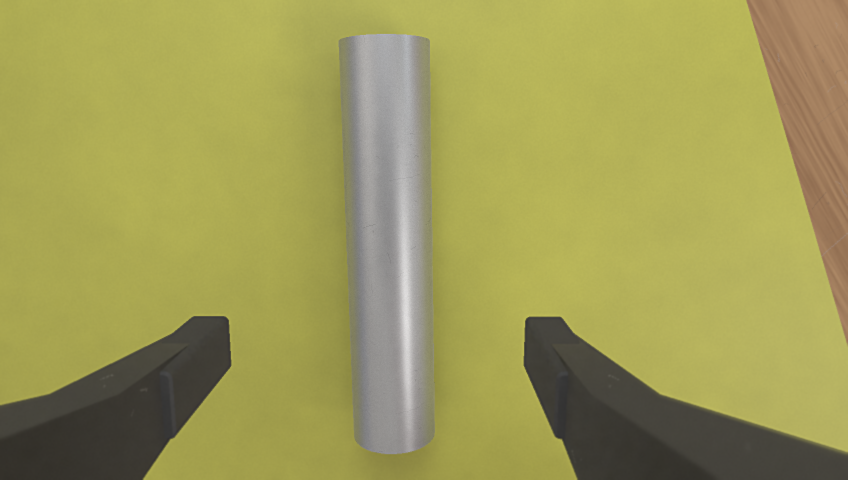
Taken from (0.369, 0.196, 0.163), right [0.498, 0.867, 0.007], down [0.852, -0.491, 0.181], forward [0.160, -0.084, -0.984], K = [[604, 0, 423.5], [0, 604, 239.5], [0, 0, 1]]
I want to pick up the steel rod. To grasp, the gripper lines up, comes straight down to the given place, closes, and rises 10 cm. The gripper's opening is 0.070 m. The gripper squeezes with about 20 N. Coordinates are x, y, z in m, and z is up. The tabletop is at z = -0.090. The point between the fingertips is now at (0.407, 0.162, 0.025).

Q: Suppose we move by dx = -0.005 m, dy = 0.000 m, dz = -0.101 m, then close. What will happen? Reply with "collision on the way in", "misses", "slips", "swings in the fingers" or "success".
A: success

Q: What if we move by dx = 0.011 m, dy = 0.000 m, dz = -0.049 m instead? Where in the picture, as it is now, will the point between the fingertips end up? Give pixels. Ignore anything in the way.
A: (406, 318)

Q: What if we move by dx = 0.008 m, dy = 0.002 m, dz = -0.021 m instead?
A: (402, 335)

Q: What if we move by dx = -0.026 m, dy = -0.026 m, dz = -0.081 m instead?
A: (296, 240)

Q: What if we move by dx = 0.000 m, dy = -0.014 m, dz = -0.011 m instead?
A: (332, 353)

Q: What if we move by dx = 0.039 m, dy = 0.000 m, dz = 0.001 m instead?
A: (457, 473)

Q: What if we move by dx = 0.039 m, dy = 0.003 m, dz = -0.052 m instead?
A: (456, 379)

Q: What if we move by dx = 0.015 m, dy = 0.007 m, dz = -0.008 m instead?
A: (432, 366)

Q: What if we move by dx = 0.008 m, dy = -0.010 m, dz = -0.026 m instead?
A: (368, 350)
